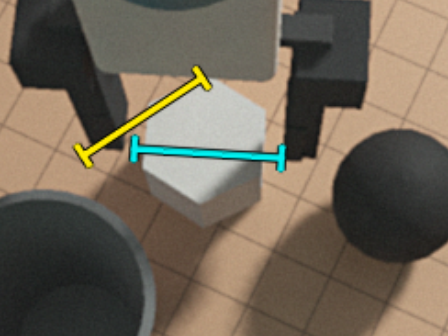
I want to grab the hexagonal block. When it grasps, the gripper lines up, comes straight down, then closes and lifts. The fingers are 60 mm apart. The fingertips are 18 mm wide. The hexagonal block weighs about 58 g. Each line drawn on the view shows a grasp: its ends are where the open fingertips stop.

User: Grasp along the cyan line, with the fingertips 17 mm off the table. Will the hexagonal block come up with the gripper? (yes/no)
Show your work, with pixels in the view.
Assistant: Open fingertips: [134, 148] and [281, 158]
Way in: clear.
The fingers overlap it by 18 mm from their tips.
Width at the pads: 45 mm
Once gripped, the pads press on it head-on.
Weight: about 58 g
Center of mass: [206, 153], 0 mm horizontally from the middle of where it's gripped
The pads can hold that.
Answer: yes
